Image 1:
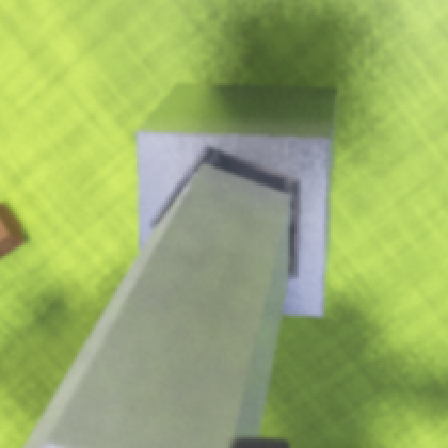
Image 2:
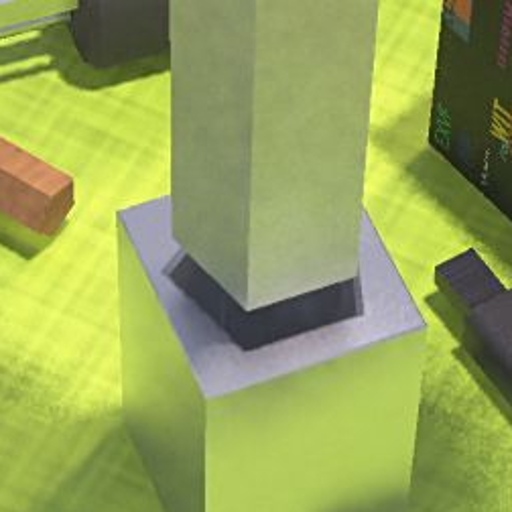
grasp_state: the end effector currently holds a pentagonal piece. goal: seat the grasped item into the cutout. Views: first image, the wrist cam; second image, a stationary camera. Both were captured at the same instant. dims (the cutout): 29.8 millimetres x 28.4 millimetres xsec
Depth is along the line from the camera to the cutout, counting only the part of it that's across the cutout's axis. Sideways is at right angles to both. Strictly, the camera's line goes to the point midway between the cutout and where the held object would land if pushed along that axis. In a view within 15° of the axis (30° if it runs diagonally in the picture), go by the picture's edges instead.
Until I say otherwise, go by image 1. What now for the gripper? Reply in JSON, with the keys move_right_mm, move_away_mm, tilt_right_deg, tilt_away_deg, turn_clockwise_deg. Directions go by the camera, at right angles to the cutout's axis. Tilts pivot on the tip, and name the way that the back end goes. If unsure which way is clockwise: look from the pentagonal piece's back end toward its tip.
{"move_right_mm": 0.2, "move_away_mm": 0.0, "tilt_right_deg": 0, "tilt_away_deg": 0, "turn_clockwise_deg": 0}
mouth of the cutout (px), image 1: [231, 227]
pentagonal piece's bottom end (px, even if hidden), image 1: [227, 236]
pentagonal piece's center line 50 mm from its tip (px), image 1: [195, 320]
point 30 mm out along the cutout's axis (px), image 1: [215, 271]
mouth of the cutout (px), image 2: [270, 266]
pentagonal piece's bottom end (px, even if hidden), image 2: [270, 237]
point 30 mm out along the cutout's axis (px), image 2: [274, 144]
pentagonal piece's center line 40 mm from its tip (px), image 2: [277, 65]
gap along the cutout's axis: 7 mm
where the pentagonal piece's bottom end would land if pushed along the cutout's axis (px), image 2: [269, 265]
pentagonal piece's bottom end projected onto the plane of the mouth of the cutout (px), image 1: [230, 227]
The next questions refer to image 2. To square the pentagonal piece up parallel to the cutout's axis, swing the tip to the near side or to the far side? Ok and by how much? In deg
0°
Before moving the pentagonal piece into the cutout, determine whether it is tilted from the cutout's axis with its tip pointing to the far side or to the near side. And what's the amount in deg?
0°
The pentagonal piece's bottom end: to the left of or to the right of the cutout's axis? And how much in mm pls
0 mm
